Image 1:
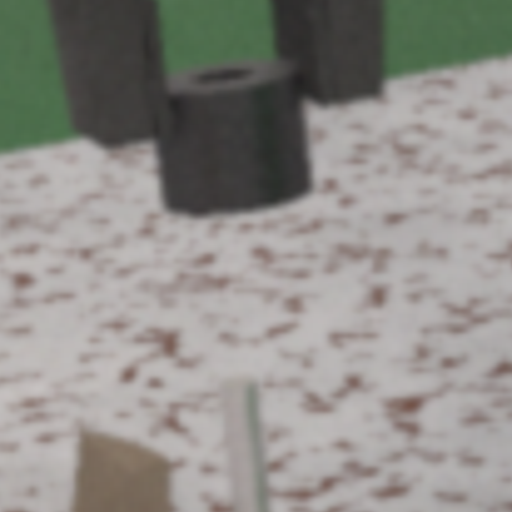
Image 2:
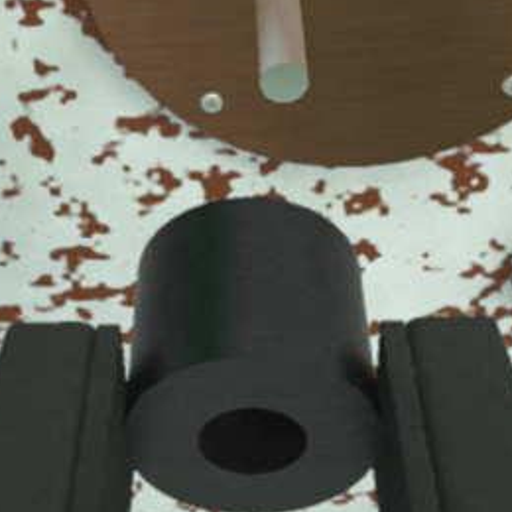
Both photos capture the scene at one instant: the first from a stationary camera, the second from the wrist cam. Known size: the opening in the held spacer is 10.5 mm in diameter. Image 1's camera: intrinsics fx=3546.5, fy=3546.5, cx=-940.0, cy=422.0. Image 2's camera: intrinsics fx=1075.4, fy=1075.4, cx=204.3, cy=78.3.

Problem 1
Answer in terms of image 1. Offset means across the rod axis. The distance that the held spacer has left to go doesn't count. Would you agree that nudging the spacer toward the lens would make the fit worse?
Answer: No

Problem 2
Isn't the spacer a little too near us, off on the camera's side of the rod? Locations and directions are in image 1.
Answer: No

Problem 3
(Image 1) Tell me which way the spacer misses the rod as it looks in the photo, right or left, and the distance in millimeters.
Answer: Right, 3 millimeters

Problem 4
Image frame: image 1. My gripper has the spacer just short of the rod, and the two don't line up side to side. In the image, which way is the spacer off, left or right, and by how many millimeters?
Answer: Right, 3 mm

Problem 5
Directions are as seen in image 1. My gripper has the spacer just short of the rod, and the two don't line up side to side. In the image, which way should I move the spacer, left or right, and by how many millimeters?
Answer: Left, 3 mm

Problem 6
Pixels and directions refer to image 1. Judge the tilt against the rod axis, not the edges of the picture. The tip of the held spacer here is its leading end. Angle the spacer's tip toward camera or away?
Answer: away
